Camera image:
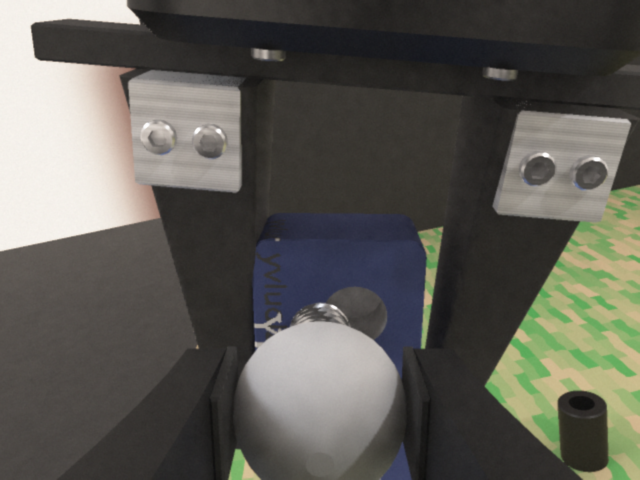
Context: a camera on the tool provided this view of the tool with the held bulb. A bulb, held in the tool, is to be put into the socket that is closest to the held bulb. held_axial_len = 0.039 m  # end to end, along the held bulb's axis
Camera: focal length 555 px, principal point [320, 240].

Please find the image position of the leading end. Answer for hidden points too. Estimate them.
[319, 329]
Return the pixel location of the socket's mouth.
[354, 316]
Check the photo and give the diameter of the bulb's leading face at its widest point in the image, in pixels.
60 px
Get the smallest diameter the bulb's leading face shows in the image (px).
55 px
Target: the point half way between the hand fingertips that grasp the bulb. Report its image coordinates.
[319, 387]
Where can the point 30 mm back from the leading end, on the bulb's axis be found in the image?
[319, 421]
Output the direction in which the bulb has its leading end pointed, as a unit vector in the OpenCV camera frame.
[0.00, -0.27, 0.96]
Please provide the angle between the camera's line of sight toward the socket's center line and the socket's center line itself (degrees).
26°
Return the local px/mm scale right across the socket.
5.3
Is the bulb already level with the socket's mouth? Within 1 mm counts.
yes
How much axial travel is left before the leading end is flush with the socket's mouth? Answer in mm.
0.5 mm
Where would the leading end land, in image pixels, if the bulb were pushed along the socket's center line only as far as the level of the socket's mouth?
[320, 328]
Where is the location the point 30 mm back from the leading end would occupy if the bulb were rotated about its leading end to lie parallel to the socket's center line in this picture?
[311, 430]
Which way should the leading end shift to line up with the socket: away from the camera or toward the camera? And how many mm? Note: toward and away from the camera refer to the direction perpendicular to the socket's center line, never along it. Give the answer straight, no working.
toward, 2.7 mm
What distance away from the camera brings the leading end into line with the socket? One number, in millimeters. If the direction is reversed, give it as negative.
-2.7
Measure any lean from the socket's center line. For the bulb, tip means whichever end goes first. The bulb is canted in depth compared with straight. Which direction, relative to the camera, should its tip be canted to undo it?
Toward the camera
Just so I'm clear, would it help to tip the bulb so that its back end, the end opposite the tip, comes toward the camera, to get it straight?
No
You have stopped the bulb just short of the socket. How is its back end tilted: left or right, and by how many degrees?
Right, 2°
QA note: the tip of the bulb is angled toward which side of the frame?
Left
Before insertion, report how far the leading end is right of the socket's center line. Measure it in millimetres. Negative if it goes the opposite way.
-6.6
